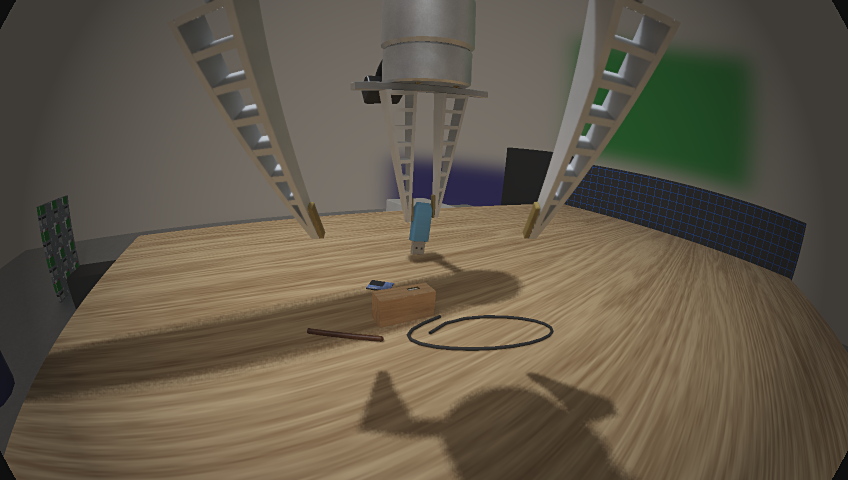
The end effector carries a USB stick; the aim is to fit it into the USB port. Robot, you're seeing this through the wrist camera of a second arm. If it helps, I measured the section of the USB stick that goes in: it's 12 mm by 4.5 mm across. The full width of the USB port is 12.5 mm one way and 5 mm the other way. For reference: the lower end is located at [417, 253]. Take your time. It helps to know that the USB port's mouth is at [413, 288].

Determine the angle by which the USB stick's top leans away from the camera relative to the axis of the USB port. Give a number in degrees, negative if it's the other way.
10

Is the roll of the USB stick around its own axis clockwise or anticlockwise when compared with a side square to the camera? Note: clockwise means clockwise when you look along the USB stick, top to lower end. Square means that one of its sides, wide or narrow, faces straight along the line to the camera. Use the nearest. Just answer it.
anticlockwise

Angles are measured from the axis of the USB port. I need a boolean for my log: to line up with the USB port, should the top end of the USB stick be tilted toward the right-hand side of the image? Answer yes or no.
no

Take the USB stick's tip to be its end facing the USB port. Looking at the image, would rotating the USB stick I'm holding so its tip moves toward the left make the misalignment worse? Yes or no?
Yes

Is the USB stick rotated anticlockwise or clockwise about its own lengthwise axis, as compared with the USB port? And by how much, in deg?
Hard to tell from this view: somewhere between 6 degrees clockwise and 29 degrees anticlockwise. A closer look or another angle would help.

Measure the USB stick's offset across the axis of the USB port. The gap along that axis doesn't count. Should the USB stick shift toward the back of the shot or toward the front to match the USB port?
Toward the front

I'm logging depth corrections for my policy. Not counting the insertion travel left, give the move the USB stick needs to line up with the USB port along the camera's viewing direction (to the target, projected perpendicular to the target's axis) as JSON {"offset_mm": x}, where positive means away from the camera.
{"offset_mm": -5}
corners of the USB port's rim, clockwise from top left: [406, 288], [417, 286], [420, 288], [408, 290]
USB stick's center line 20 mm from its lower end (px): [419, 232]
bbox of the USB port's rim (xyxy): [406, 286, 420, 290]
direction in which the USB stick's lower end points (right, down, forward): [-0.13, 0.98, 0.12]
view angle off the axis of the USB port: 64 degrees
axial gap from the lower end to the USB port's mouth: 33 mm
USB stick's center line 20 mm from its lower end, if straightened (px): [418, 232]
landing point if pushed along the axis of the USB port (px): [414, 286]
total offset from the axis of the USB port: 5 mm
